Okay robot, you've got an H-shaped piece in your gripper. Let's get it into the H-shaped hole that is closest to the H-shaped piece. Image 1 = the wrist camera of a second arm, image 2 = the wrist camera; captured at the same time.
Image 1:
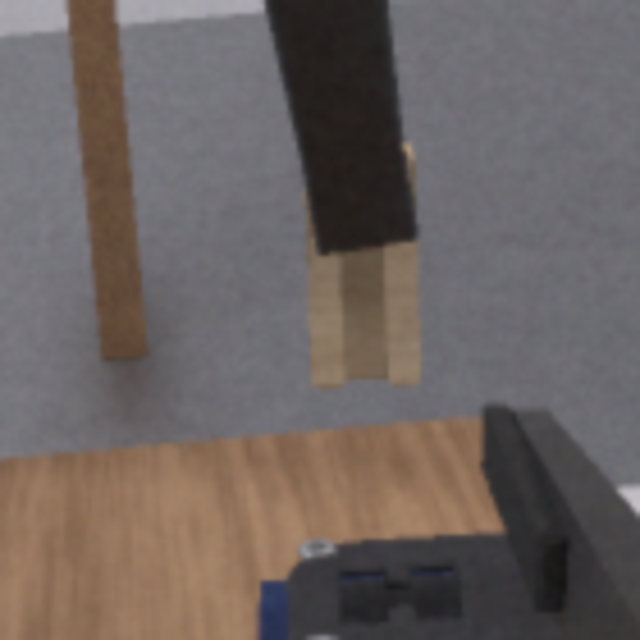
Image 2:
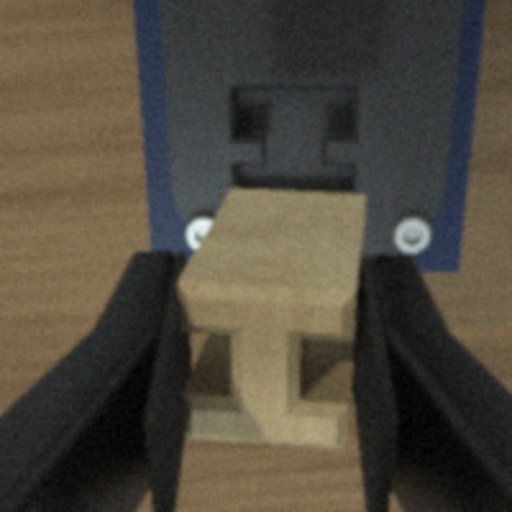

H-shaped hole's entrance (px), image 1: (399,591)
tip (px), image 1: (365,376)
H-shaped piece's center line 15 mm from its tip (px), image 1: (362,287)
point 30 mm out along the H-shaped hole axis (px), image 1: (390,428)
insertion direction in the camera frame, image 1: [0.08, 0.96, 0.27]
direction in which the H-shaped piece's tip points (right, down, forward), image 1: [0.05, 0.98, 0.17]
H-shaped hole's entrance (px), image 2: (294,152)
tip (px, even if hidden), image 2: (297,254)
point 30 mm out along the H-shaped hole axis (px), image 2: (296,206)
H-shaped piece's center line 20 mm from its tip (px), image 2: (282,307)
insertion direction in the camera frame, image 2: [-0.01, -0.52, 0.85]
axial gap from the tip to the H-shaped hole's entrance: 39 mm
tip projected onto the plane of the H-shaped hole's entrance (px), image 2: (293,174)
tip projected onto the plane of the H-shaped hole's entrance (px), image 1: (378,593)
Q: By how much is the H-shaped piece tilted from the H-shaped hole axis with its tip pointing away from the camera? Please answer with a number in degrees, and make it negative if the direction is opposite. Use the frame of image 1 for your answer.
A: -6
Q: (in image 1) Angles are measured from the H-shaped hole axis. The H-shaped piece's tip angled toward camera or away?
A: toward
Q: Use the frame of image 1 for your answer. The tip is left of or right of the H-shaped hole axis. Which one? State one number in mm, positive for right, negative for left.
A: -4
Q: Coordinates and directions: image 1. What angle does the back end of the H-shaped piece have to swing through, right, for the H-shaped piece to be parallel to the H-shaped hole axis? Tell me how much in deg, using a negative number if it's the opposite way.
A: -1
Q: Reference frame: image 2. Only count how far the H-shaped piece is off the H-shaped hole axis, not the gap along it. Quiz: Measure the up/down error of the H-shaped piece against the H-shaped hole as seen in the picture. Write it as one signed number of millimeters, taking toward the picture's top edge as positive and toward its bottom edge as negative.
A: -4 mm
